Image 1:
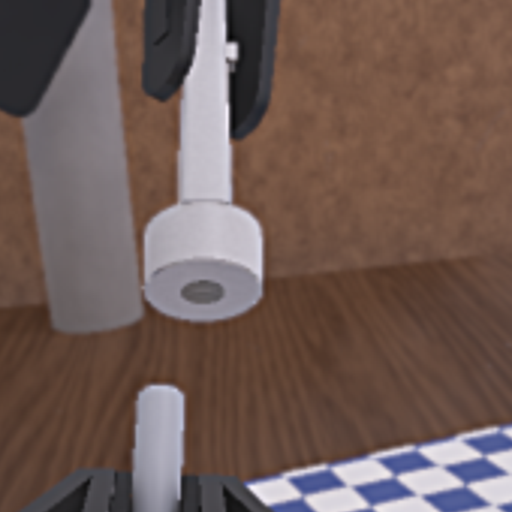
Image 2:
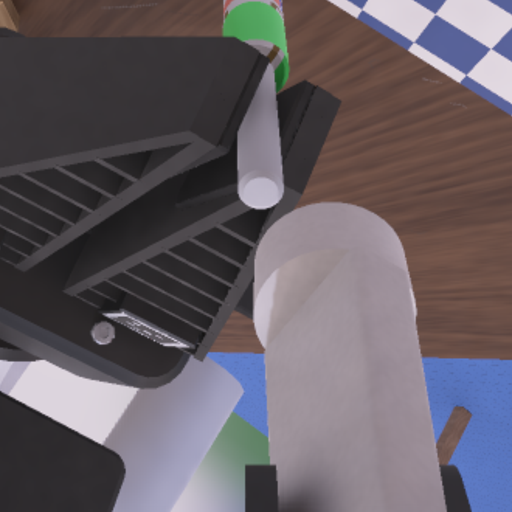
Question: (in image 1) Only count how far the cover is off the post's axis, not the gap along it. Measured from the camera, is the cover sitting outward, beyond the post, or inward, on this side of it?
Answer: Outward

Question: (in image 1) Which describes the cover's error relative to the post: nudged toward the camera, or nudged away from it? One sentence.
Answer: It's nudged away from the camera.

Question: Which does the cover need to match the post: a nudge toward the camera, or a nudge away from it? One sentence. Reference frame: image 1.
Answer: It needs a nudge toward the camera.

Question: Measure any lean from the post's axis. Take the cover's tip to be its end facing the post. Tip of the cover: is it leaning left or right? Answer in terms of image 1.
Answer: Right.

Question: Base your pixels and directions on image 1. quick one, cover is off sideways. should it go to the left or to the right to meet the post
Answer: to the left
